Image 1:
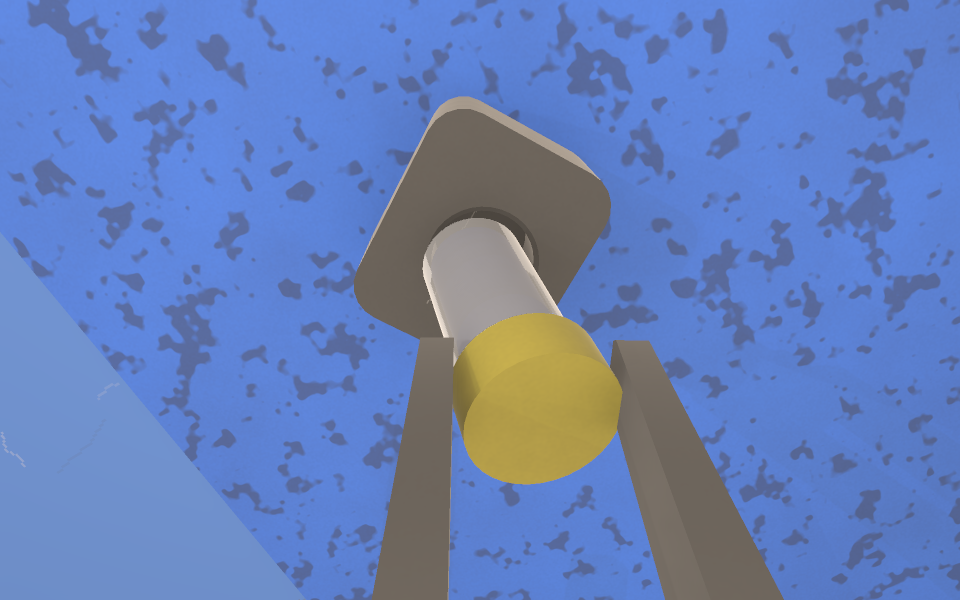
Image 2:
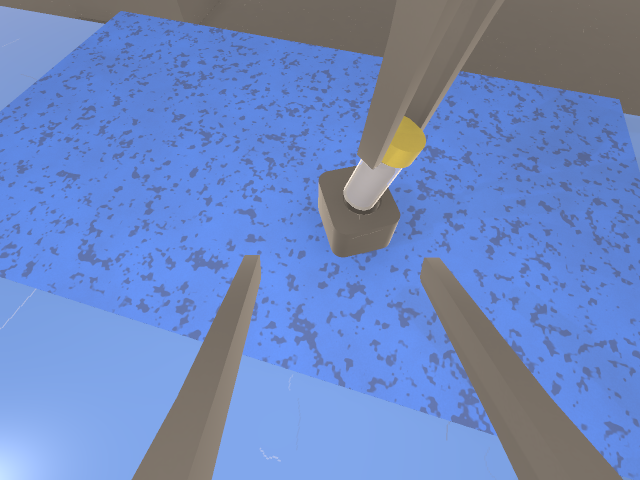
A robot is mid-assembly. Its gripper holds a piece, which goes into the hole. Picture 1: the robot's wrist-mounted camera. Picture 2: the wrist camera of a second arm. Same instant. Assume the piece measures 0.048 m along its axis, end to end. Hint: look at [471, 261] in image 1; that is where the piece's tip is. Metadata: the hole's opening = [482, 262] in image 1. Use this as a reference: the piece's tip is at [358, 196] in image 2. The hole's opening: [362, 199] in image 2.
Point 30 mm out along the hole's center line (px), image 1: [487, 317]
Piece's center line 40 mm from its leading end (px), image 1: [529, 387]
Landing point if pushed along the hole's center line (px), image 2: [358, 200]
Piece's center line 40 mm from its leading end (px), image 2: [393, 145]
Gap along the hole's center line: 3.0 mm
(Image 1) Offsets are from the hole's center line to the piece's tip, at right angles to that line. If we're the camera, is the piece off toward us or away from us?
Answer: toward us
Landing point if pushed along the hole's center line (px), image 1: [471, 257]
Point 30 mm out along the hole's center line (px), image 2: [370, 161]
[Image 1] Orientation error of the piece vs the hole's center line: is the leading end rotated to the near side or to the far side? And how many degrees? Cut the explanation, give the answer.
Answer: Near side, 12.0 degrees
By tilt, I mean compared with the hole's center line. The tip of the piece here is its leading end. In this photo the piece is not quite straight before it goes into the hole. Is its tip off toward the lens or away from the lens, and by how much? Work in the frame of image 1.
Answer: Toward the lens, 12.0°
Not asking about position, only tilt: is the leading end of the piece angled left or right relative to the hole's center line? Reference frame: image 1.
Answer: Left
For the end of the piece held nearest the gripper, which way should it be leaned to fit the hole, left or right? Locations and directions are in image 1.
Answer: left
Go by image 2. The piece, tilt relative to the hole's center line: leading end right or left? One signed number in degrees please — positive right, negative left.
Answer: -15.7
